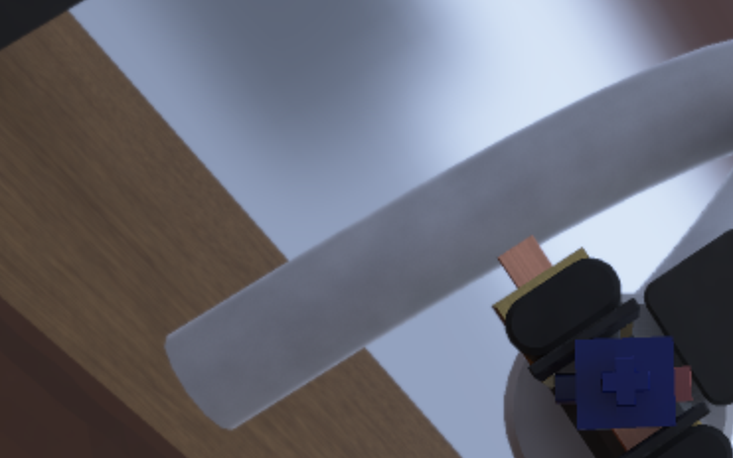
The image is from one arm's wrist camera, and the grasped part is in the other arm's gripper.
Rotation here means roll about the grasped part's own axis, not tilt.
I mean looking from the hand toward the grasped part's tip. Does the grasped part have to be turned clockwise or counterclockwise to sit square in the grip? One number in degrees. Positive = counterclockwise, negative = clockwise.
-32

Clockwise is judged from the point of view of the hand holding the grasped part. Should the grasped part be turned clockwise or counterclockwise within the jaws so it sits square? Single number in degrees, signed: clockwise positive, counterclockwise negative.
+32

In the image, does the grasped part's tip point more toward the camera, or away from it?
toward

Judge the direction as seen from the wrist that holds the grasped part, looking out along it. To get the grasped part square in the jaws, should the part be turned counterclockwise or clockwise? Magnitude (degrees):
clockwise, 32°

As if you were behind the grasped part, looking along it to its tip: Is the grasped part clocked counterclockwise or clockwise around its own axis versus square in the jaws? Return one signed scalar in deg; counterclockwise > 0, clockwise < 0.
+32
